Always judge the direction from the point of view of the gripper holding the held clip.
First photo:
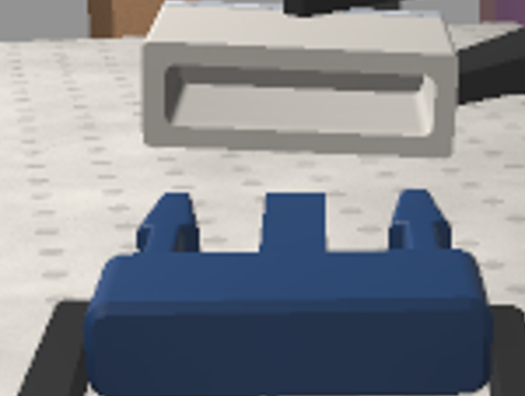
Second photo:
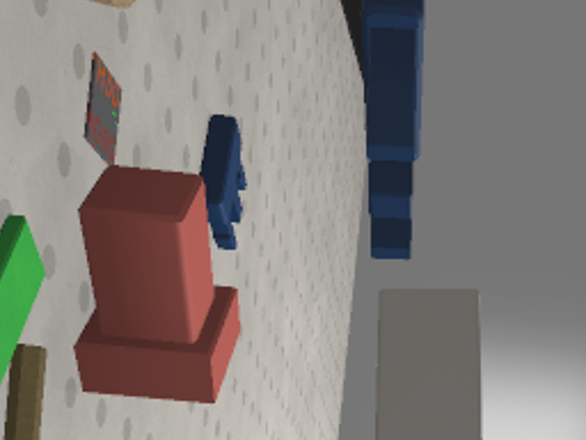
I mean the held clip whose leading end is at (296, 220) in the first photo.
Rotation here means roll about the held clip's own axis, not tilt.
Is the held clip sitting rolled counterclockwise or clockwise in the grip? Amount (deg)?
2° counterclockwise
